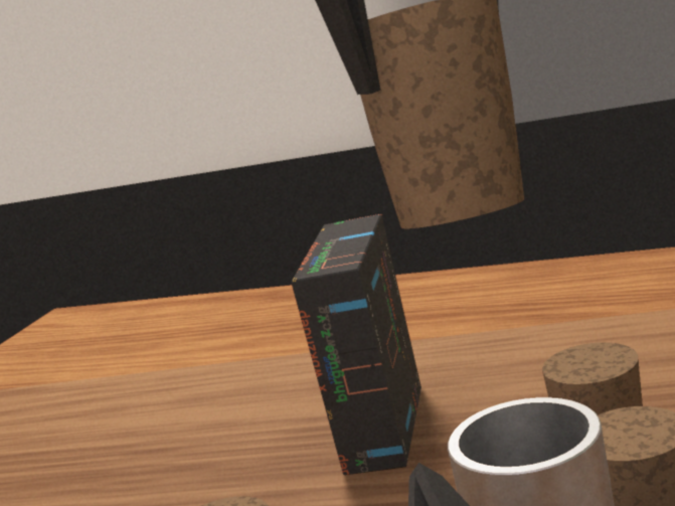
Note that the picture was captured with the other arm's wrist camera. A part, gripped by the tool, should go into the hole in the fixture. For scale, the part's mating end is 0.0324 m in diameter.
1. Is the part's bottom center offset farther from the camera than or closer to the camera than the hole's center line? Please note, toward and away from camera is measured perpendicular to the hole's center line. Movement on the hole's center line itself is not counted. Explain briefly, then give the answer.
Bottom at (462, 212), hole at (522, 432)
Gap along the axis ≈ 60.1 mm
Pushed straight in, it lands at (508, 441)
Its miss has a component of 6.1 px closer to the camera
Scale that way ≈ 1.89 px/mm
Offset = 6.1 / 1.89 = 3.2 mm
=> closer
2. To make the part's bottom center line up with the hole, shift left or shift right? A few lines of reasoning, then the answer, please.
Bottom at (462, 212), hole at (522, 432)
Gap along the axis ≈ 60.1 mm
Pushed straight in, it lands at (508, 441)
Its miss has a component of 16.2 px left
Scale that way ≈ 4.03 px/mm
Offset = 16.2 / 4.03 = 4.0 mm
=> right
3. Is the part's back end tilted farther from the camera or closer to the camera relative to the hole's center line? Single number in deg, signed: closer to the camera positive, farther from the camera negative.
-10
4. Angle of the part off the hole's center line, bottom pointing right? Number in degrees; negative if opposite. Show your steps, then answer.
Bottom at (462, 212)
30 mm back along its center line: (433, 81)
If it were straight, that would be at (435, 81)
The difference has a component of 2.5 px left
At about 4.58 px/mm, that's 2.5 / 4.58 = 0.5 mm
Its back end leans asin(0.5 / 30) = 1° that way, so its bottom points right
=> 1
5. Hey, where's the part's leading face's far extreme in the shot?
(461, 207)
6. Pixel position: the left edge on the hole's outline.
(458, 444)
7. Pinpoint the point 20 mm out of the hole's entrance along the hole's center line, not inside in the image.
(509, 361)
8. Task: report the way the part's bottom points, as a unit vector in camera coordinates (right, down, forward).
[0.23, 0.95, 0.20]
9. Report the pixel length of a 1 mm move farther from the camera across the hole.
1.9
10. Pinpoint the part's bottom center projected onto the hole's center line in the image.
(478, 205)
